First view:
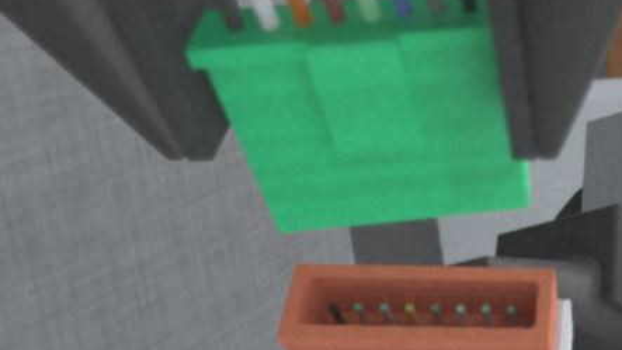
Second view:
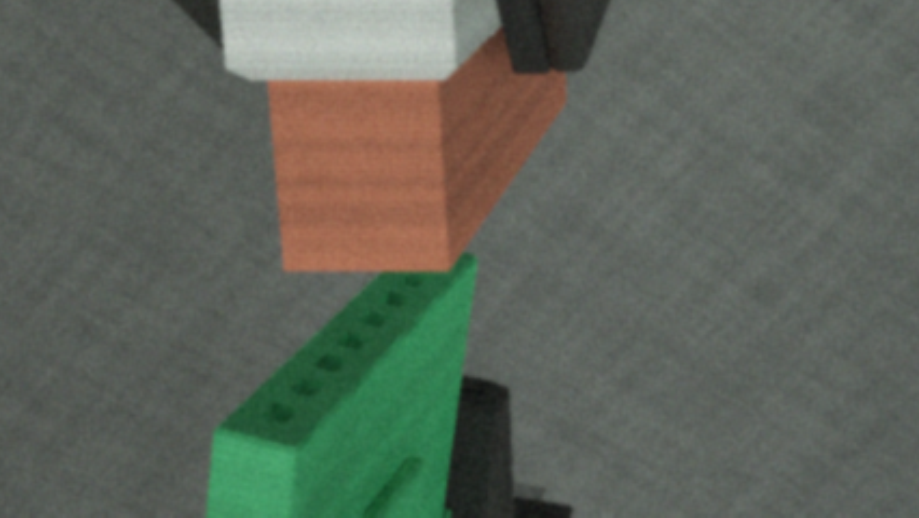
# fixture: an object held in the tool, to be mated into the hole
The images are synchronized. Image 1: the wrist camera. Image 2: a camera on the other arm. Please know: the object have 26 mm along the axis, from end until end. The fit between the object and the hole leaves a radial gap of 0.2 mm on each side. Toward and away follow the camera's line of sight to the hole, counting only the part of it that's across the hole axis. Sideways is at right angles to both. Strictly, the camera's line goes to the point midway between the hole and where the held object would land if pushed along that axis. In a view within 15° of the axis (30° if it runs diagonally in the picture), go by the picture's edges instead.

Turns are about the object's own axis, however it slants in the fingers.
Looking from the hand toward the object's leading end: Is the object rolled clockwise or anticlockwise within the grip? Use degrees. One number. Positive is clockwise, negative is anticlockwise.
-8
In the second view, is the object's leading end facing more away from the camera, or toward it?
toward
